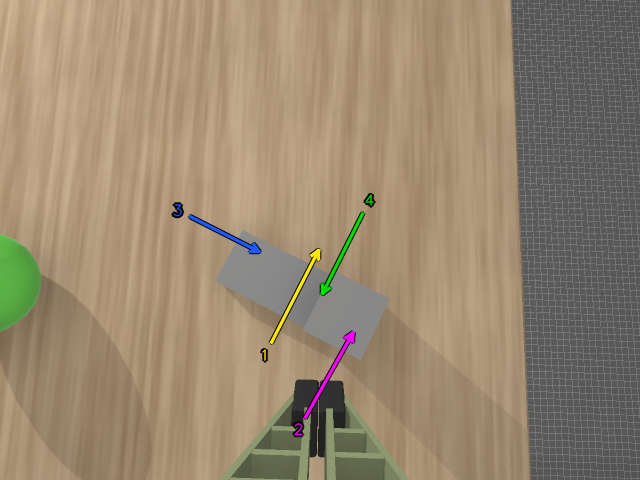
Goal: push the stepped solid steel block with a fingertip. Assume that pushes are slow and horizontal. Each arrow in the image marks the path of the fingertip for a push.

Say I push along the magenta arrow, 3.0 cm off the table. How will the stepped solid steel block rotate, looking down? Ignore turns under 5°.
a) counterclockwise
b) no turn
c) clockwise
a

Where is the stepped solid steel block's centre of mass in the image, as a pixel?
(318, 301)
